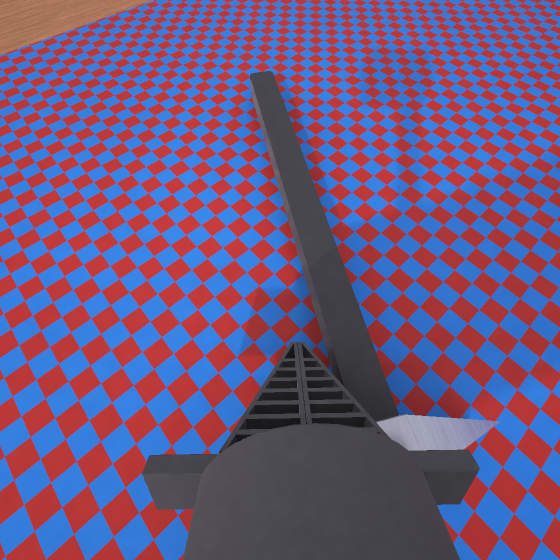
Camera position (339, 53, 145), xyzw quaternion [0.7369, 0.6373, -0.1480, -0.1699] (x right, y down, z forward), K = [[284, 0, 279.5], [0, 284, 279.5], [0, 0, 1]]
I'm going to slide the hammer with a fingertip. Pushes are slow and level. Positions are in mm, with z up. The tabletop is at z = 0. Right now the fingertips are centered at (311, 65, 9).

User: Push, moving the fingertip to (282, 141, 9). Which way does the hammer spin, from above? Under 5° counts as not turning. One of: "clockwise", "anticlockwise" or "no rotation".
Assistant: clockwise
